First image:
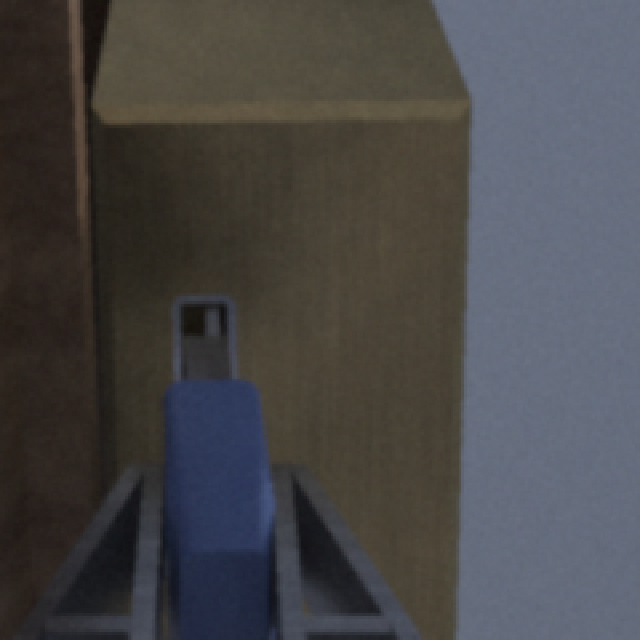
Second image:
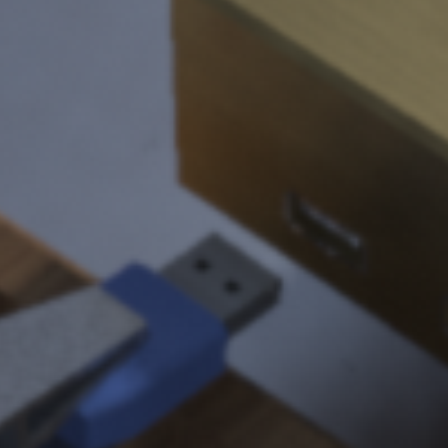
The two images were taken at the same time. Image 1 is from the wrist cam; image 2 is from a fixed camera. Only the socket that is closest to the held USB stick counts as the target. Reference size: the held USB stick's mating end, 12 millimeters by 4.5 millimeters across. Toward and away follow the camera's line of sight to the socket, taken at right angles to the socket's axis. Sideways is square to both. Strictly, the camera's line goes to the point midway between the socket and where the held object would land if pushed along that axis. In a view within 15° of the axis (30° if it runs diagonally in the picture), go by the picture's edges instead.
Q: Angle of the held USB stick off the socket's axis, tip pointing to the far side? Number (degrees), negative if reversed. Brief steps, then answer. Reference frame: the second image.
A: Tip at [248, 266]
10 mm back along its center line: [192, 306]
If it were straight, that would be at [192, 308]
The difference has a component of 1.5 px to the near side
At about 3.79 px/mm, that's 1.5 / 3.79 = 0.4 mm
Its back end leans asin(0.4 / 10) = 2° that way, so its tip points to the far side
=> 2
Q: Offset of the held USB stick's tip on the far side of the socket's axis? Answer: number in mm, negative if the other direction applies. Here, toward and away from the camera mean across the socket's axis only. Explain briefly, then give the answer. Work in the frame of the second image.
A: The second image: tip at [248, 266], socket at [326, 232]
The first image: tip at [205, 388], socket at [205, 354]
Let g be the gap along the axis, d the offset away from the second image's camera, and s the offset downward in the second image
s ≈ -2.6 mm
In the second image it looks 10.4 mm out along the axis: 0.86 g + 0.51 d = 10.4
In the first image it looks 0.1 mm across the axis (right is positive): -0.85 d - 0.53 s = 0.1
Solving: g = 11.2 mm, d = 1.5 mm
=> 1.5
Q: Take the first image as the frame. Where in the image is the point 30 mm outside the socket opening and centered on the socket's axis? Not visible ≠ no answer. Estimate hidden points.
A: [202, 531]
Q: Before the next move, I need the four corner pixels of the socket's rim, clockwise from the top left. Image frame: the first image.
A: [179, 302], [228, 301], [229, 406], [182, 406]
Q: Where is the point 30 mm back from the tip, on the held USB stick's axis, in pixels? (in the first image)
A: [221, 585]
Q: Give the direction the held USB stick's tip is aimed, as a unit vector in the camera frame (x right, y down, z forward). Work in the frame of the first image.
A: [-0.05, -0.27, 0.96]
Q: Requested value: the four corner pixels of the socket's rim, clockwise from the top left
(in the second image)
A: [289, 193], [362, 242], [362, 270], [290, 221]
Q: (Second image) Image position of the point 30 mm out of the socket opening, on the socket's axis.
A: [159, 360]
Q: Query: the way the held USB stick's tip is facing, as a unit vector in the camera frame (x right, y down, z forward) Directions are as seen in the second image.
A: [0.66, -0.49, 0.57]
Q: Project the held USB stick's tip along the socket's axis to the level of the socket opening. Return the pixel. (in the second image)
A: [309, 219]
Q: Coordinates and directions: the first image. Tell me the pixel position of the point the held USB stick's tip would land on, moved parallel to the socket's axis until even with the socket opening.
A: [206, 330]
